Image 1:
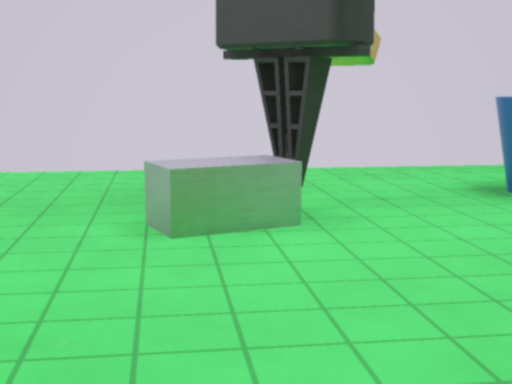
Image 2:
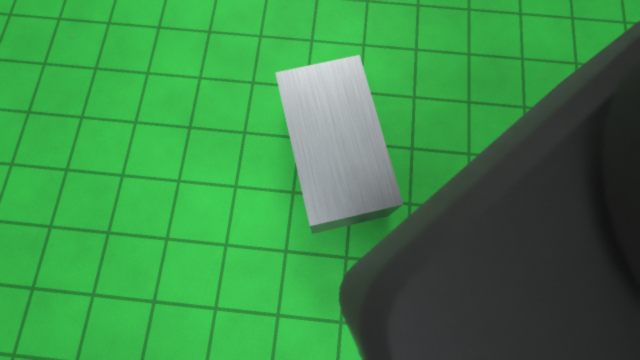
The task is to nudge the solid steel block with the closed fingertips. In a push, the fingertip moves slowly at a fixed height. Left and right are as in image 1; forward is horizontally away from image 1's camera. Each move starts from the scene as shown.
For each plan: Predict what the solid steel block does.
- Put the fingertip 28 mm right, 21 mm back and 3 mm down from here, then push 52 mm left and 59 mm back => It slides, and turns clockwise by about 35° (seen from above).
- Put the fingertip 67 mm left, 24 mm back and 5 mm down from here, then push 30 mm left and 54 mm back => It slides, and turns counterclockwise by about 20° (seen from above).
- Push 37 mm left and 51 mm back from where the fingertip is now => It slides along with almost no turn.
